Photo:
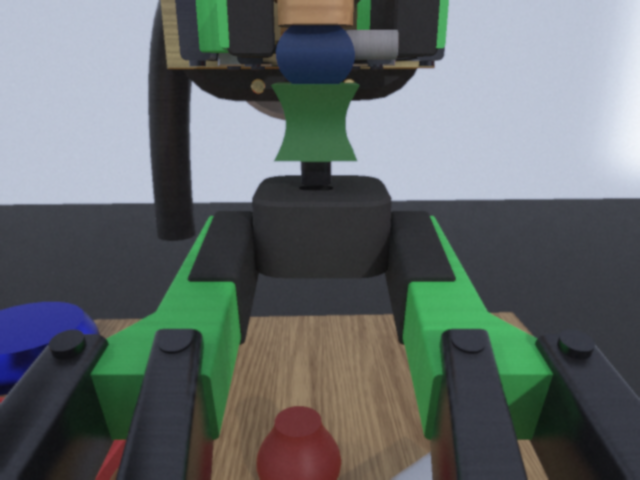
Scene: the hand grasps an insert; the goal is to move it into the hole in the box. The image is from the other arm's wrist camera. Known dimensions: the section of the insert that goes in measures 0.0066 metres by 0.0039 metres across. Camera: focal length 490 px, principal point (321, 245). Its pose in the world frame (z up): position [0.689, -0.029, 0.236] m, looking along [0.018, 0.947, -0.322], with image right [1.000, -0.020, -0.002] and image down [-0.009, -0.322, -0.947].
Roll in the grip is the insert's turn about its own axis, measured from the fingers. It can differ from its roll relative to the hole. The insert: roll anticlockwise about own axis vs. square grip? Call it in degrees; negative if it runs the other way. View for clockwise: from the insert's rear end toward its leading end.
-6
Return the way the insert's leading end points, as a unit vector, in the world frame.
[0.00, 0.03, -1.00]
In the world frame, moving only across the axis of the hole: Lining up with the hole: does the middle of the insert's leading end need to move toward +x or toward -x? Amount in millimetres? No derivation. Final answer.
0.0 mm
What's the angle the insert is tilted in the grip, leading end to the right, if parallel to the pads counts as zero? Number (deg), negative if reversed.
0
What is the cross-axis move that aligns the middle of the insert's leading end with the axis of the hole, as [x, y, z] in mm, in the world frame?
[0.0, 0.4, 0.0]
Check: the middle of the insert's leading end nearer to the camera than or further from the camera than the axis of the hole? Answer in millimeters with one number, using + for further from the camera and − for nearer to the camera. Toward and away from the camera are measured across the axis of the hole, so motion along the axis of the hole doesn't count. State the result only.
-0.4
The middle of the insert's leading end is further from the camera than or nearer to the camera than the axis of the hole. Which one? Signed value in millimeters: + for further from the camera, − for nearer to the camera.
-0.4
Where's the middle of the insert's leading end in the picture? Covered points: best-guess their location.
(316, 183)
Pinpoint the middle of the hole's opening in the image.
(316, 187)
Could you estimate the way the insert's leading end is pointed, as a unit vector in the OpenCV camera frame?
[0.00, 0.94, 0.35]
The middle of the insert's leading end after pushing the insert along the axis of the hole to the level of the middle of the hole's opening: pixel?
(316, 188)
